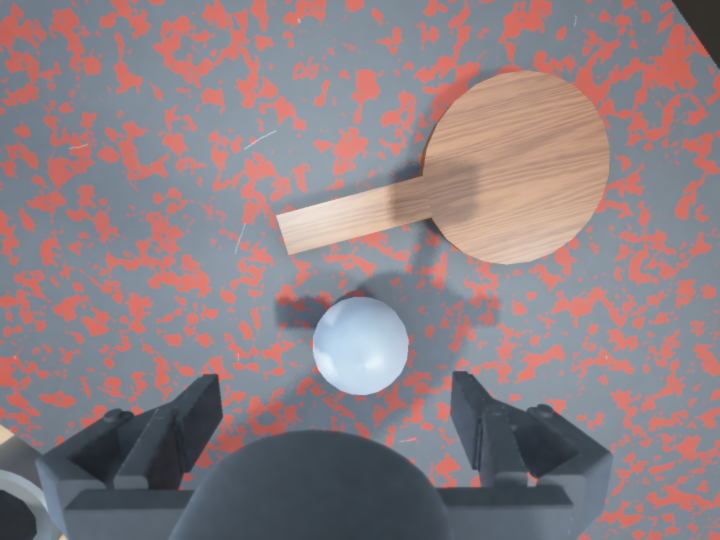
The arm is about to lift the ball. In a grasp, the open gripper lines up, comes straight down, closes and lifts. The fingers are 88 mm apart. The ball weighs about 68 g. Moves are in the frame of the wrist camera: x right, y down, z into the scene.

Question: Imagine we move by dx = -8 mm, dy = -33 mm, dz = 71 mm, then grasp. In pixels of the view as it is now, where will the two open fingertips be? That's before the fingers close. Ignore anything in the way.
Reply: (256, 296) and (405, 294)

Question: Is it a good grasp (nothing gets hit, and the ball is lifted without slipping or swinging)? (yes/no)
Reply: no

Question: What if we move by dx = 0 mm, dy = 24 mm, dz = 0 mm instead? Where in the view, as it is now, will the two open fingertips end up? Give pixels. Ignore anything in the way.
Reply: (221, 458) and (450, 456)

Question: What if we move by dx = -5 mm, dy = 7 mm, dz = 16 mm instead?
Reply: (224, 398) and (428, 396)

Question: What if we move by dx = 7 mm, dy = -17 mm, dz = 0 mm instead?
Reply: (238, 350) and (468, 347)

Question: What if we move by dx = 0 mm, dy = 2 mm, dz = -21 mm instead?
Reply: (194, 425) and (468, 422)

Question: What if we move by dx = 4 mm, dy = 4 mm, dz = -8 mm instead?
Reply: (222, 414) and (467, 412)

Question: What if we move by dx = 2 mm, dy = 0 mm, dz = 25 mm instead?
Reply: (247, 375) and (439, 373)

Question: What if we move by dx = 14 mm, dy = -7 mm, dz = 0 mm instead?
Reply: (258, 377) and (488, 375)

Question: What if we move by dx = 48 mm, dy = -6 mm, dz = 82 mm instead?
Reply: (351, 337) and (492, 336)
